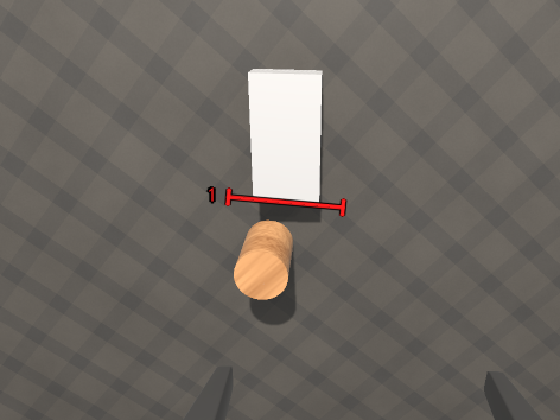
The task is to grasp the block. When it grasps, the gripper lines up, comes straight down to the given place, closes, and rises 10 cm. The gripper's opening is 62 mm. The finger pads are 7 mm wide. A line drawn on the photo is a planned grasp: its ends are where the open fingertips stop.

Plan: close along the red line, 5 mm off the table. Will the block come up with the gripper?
No
